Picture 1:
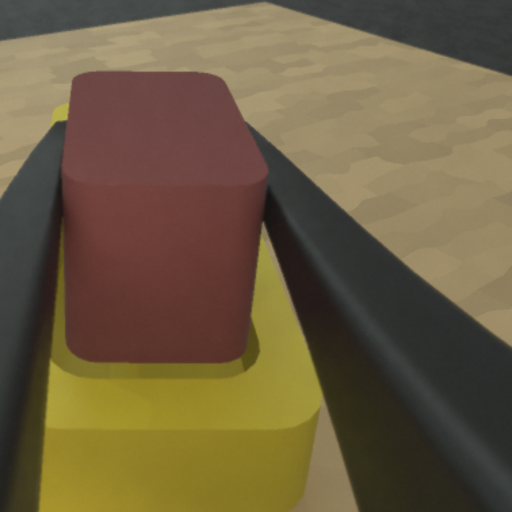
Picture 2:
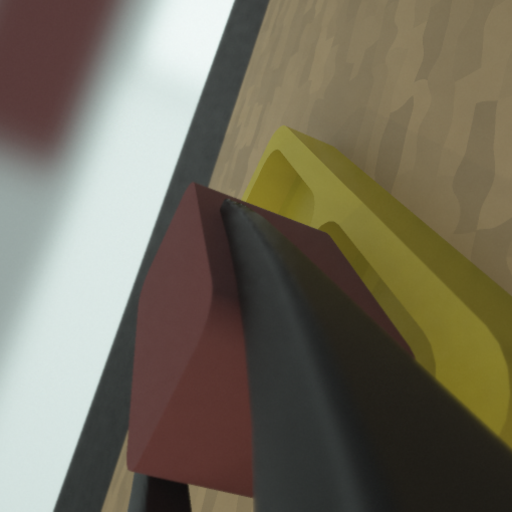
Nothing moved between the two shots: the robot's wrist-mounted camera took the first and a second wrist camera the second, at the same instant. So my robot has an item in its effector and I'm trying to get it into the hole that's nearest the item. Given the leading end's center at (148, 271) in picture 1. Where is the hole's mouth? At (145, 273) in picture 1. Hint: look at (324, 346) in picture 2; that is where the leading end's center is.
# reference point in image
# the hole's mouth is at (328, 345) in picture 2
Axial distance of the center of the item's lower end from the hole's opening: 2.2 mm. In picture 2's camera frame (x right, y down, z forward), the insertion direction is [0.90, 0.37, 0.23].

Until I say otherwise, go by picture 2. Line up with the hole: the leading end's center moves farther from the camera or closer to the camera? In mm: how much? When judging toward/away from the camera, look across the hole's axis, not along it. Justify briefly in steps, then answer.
Picture 2: leading end at (324, 346), hole at (328, 345)
Picture 1: leading end at (148, 271), hole at (145, 273)
Let g be the gap along the axis, d the offset away from picture 2's camera, and s the offset downward in picture 2
s ≈ 0.4 mm
In picture 2 it looks 0.9 mm out along the axis: 0.85 g + 0.52 d = 0.9
In picture 1 it looks 0.8 mm across the axis (right is positive): -0.59 d - 0.81 s = 0.8
Solving: g = 2.2 mm, d = -1.9 mm
Final answer: Farther, 1.9 mm
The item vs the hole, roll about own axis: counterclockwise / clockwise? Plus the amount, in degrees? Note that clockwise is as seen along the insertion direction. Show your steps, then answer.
Across its leading end, its midline runs from (289, 408) to (362, 280)
Matched to the hole, that would run from (289, 408) to (362, 280)
So it's rolled about 0°
Final answer: 0 deg
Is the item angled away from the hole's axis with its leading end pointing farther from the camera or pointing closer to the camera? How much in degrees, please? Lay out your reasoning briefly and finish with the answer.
If it were straight, the item would be seen about 59° from end-on
It's seen about 59° from end-on
Its back end leans 59 - 59 = 0°
Final answer: 0 deg
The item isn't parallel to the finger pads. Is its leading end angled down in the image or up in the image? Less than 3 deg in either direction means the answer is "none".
none
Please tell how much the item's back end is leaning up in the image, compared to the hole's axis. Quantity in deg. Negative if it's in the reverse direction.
0
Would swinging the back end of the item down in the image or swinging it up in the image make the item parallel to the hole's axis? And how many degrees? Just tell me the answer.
0 deg
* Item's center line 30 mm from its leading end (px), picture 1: (153, 154)
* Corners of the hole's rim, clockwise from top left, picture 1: (60, 202), (215, 203), (270, 379), (40, 378)
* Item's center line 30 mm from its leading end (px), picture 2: (204, 308)
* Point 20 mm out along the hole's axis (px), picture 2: (252, 321)
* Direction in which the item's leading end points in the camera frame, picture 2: [0.90, 0.37, 0.24]
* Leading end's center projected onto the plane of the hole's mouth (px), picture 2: (332, 348)
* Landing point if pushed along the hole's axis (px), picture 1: (148, 278)
